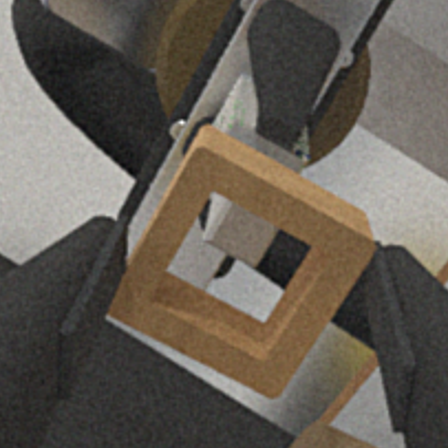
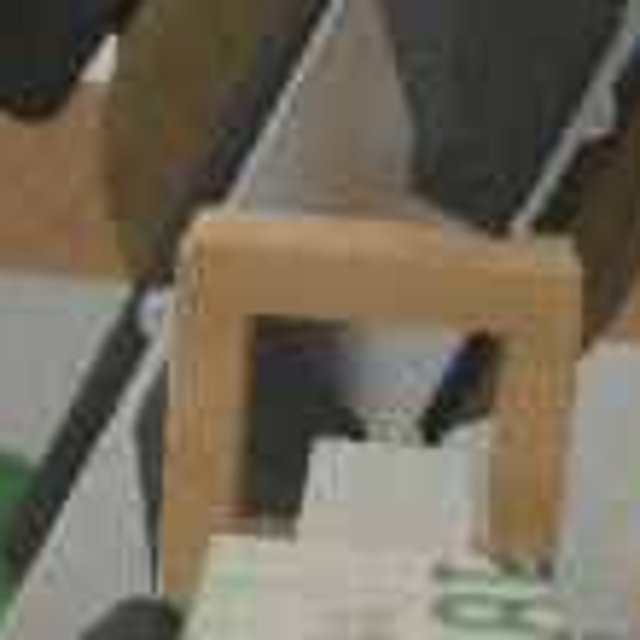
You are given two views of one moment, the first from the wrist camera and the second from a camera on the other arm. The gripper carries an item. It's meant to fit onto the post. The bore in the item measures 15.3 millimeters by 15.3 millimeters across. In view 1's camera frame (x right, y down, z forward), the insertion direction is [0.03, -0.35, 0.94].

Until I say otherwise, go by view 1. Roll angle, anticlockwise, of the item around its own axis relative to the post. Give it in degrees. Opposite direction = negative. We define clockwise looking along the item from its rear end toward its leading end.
0
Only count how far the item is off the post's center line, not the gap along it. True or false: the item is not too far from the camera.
True
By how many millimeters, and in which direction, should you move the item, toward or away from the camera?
2 mm away from the camera
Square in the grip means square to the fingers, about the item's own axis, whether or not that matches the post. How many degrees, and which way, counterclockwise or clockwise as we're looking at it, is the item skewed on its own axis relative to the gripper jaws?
24 degrees clockwise
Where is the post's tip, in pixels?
[243, 232]
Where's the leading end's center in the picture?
[241, 246]
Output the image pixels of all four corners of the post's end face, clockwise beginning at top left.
[233, 201], [275, 224], [252, 263], [210, 240]
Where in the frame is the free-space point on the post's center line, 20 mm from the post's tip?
[236, 289]
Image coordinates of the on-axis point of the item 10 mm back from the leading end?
[239, 276]
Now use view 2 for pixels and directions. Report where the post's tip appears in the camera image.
[386, 513]
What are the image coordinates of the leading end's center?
[365, 453]
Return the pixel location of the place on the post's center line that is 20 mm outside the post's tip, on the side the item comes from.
[394, 420]
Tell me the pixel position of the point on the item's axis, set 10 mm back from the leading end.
[370, 412]
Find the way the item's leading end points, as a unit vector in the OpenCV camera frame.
[-0.04, 0.33, -0.94]
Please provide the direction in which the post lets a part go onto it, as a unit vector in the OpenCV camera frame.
[-0.04, 0.33, -0.94]
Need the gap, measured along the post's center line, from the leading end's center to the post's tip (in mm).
10
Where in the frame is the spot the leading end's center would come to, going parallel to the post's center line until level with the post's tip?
[359, 500]
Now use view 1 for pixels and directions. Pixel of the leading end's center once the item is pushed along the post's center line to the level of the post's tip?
[244, 221]
